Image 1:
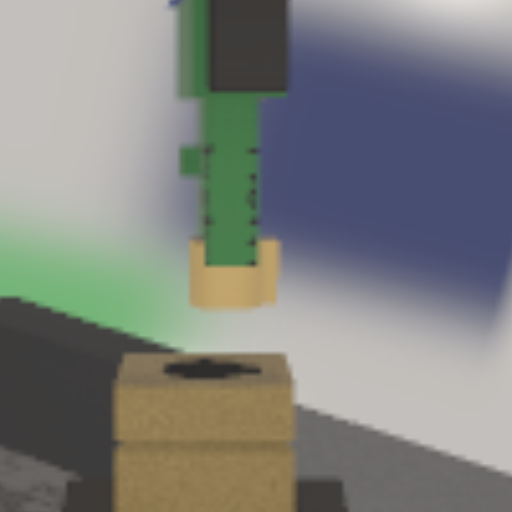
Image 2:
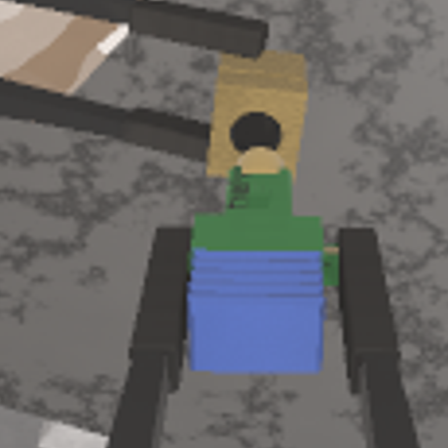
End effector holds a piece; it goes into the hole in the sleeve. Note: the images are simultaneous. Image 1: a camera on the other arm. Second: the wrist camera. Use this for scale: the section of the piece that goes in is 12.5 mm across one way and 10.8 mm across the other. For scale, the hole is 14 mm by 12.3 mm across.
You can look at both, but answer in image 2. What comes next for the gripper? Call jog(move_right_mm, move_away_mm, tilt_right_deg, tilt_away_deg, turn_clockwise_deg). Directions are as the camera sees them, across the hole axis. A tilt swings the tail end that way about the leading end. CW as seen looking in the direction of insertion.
jog(-1.2, -3.3, 0, 0, 6)
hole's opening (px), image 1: (204, 369)
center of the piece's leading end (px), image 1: (226, 304)
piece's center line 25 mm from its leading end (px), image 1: (227, 129)
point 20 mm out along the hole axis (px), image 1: (204, 230)
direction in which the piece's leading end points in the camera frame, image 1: [0.00, 0.99, 0.13]
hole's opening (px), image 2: (256, 135)
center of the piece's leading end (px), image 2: (260, 167)
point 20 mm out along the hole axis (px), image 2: (254, 178)
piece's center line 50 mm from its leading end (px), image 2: (256, 312)
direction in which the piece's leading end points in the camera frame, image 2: [0.02, -0.41, 0.91]
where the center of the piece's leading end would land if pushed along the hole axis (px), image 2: (260, 147)
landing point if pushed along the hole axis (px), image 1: (226, 366)
